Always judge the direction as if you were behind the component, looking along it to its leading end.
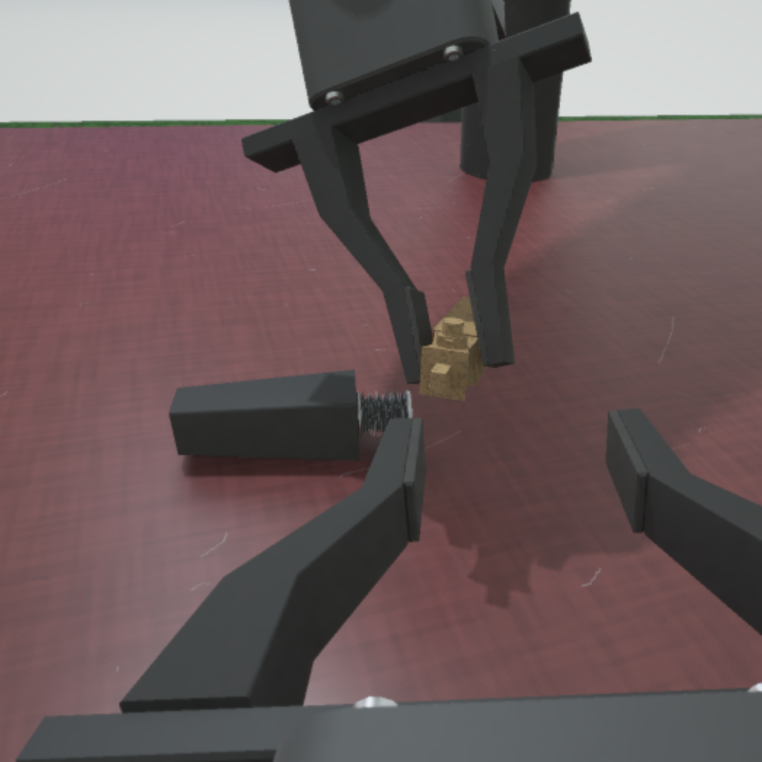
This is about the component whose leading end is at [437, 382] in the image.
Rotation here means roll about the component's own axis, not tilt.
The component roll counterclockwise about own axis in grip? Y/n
Yes
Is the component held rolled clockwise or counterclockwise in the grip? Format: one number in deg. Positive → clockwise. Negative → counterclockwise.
-22
